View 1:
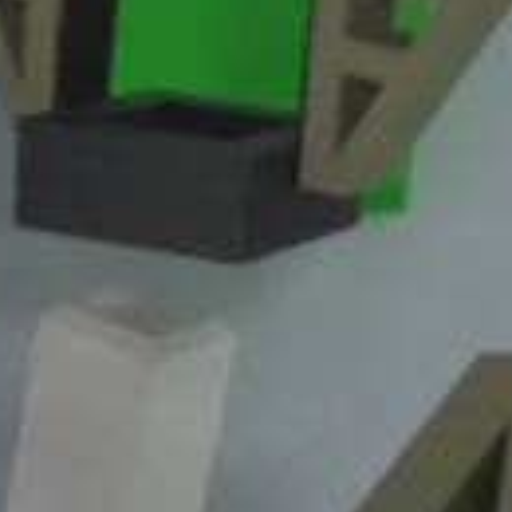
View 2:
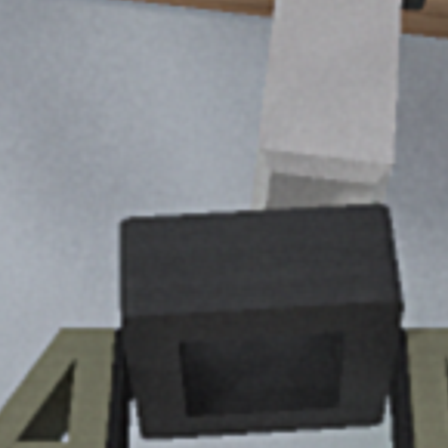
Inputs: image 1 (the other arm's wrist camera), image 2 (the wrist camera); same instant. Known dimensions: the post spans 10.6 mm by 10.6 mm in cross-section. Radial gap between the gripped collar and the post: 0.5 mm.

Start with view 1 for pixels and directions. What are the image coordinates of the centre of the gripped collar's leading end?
(192, 226)

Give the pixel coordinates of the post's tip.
(142, 311)

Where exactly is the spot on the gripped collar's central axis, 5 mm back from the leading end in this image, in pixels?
(195, 162)

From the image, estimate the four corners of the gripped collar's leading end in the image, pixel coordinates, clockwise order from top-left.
(8, 226), (146, 188), (364, 225), (242, 267)

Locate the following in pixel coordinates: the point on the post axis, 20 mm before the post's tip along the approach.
(186, 70)

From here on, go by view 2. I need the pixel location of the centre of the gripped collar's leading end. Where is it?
(255, 280)

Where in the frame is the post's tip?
(316, 210)

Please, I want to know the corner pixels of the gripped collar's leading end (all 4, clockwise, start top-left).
(117, 215), (391, 199), (371, 336), (138, 350)

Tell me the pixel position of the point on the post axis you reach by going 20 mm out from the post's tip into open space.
(297, 428)

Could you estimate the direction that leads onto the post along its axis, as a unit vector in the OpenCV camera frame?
[0.09, -0.83, 0.55]

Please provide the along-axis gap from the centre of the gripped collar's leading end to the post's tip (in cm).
0.91 cm

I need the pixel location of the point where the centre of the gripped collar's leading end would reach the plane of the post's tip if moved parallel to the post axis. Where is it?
(265, 186)

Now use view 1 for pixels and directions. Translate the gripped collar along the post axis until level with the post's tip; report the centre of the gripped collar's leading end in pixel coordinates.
(171, 335)

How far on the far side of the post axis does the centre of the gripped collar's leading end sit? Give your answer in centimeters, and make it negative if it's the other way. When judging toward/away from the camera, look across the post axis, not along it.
-0.41

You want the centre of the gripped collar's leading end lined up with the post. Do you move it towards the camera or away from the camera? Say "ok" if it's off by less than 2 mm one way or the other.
Away

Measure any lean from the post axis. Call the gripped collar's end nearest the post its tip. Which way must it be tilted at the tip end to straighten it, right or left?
left

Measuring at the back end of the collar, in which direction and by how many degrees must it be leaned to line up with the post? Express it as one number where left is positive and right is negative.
-7.1°

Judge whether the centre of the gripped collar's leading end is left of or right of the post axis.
Right

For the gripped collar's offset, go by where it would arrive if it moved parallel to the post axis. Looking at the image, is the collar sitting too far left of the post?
No

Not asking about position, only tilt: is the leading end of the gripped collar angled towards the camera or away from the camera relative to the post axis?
Towards

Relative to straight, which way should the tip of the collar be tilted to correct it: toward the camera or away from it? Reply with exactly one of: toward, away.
away

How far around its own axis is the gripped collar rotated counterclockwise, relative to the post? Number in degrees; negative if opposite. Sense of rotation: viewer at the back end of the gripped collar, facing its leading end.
4.3

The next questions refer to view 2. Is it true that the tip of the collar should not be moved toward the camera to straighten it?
Yes

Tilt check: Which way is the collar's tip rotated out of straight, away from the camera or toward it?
The tip is rotated 1.9° toward the camera.
